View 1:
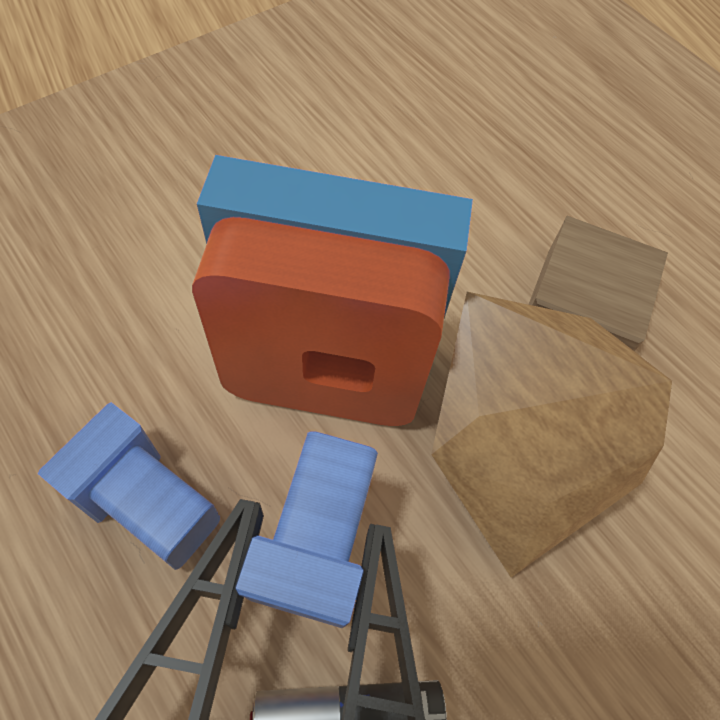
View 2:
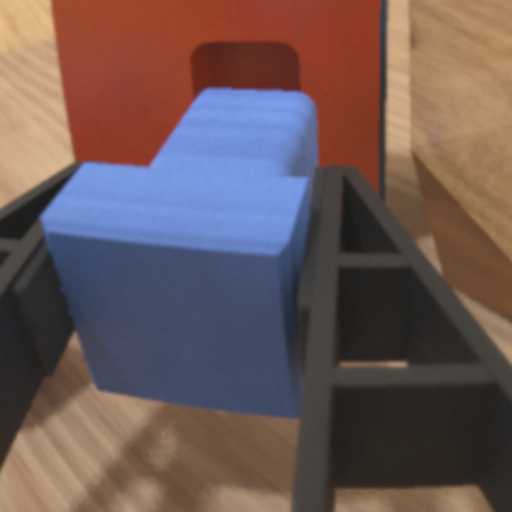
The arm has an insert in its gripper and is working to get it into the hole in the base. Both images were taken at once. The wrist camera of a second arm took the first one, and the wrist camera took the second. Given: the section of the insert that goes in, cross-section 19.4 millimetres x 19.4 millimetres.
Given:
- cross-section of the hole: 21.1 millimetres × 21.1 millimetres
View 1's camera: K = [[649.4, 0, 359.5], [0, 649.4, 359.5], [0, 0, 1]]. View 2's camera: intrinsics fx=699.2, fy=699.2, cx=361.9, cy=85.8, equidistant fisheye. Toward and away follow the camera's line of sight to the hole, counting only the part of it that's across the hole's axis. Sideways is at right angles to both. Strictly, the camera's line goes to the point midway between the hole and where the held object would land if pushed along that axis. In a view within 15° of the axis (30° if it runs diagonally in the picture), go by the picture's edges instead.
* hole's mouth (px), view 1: [337, 372]
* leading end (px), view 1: [342, 448]
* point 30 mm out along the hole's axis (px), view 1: [317, 470]
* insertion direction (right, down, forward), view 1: [0.17, -0.87, 0.46]
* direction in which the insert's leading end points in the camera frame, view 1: [0.27, -0.88, 0.40]
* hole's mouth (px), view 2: [246, 94]
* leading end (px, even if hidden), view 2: [258, 144]
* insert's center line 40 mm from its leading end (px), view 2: [182, 314]
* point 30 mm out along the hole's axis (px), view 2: [216, 165]
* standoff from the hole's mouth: 22.9 mm
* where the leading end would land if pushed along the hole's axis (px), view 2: [274, 93]
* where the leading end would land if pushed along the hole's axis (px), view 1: [356, 375]

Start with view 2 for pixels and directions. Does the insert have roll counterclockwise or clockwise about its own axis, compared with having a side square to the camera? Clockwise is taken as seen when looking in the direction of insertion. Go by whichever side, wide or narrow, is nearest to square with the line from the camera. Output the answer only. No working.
counterclockwise

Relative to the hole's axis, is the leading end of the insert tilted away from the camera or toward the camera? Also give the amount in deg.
toward, 6°

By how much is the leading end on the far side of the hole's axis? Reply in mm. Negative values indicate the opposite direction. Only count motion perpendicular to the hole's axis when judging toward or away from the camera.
-2.3

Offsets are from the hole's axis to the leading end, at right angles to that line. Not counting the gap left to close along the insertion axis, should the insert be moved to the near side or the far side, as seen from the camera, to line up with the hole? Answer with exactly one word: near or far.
far

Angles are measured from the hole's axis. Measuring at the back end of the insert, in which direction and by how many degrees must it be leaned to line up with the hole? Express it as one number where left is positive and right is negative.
-4°

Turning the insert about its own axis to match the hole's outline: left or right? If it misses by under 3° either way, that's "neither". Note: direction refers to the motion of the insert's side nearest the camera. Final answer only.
neither
